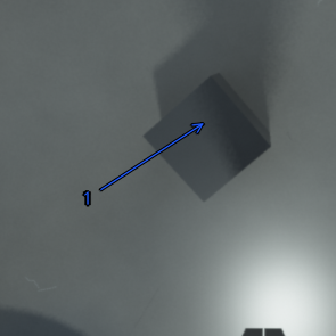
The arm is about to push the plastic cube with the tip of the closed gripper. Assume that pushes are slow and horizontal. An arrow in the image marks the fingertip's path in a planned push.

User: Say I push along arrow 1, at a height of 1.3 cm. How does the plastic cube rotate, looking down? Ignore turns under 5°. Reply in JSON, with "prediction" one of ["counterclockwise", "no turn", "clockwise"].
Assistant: {"prediction": "clockwise"}
